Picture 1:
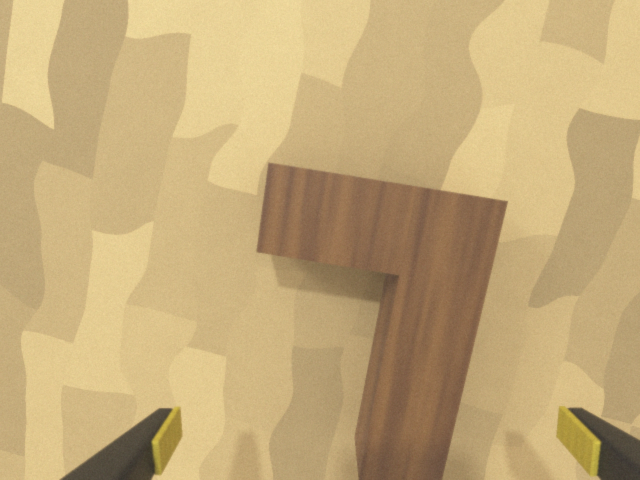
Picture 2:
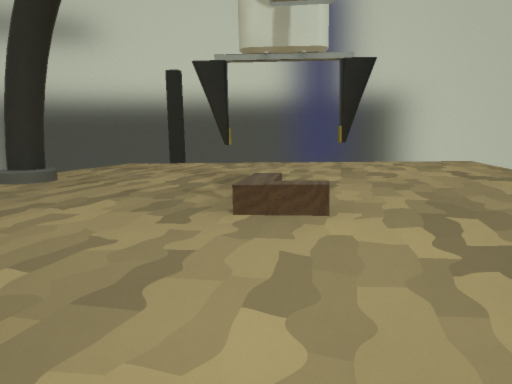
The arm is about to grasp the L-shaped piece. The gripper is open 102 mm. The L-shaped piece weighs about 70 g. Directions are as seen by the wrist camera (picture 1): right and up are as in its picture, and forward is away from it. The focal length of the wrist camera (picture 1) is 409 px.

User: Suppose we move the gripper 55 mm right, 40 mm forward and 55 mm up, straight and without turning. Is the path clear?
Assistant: No

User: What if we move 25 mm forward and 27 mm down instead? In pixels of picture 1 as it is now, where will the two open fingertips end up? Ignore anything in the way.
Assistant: (207, 467) and (512, 468)
